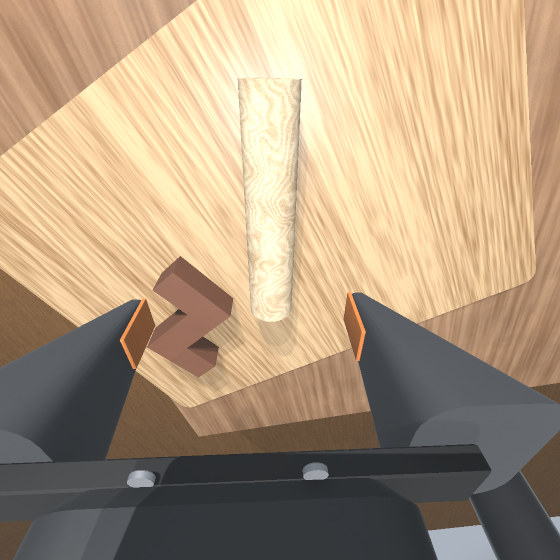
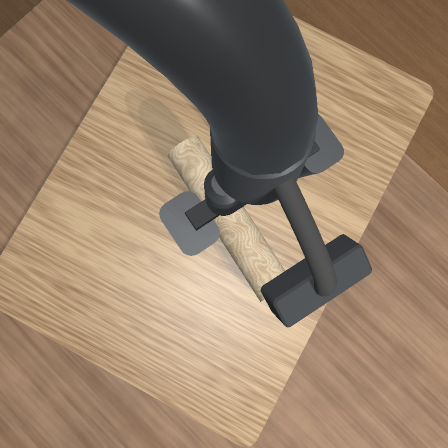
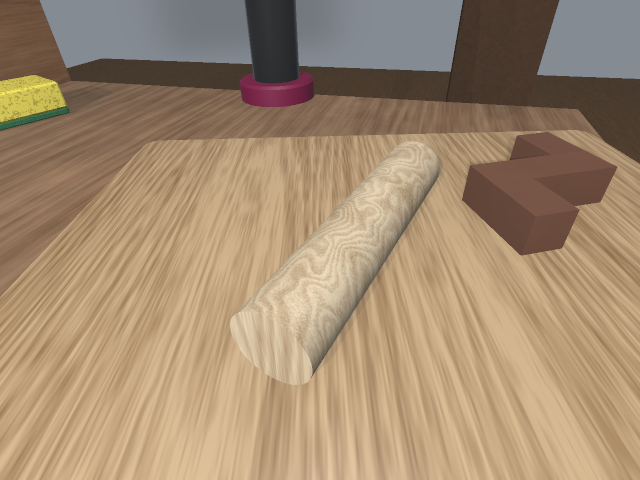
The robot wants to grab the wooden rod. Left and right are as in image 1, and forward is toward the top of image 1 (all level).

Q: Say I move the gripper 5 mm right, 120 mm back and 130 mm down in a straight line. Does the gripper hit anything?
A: Yes
